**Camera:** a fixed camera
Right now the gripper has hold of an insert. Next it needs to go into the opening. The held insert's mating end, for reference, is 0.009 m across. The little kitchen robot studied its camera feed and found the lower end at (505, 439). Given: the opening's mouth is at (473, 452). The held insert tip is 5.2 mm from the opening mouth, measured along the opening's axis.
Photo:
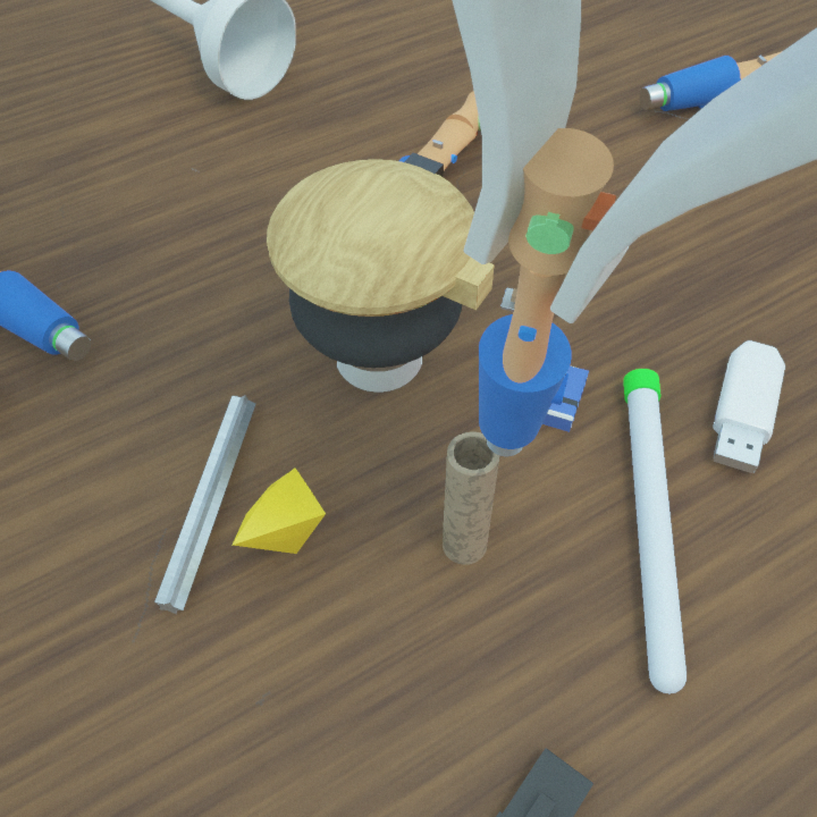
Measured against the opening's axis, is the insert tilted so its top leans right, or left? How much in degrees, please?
2 deg right

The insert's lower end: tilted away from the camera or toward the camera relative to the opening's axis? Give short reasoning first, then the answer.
If it were straight, the insert would be seen about 35° from end-on
It's seen about 27° from end-on
Its top leans 35 - 27 = 8° toward the camera, so its lower end points away from the camera
Answer: away

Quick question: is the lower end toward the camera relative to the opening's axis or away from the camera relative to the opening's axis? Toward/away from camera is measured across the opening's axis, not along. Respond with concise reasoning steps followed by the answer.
Lower end at (505, 439), opening at (473, 452)
Gap along the axis ≈ 5.2 mm
Pushed straight in, it lands at (503, 452)
Its miss has a component of 4.0 px away from the camera
Scale that way ≈ 3.54 px/mm
Offset = 4.0 / 3.54 = 1.1 mm
Answer: away

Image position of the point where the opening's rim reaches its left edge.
(453, 450)

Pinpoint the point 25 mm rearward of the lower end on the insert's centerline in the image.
(517, 385)

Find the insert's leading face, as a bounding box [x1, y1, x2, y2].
[486, 423, 523, 456]

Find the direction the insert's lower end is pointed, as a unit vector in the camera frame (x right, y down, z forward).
[0.00, 0.47, 0.88]
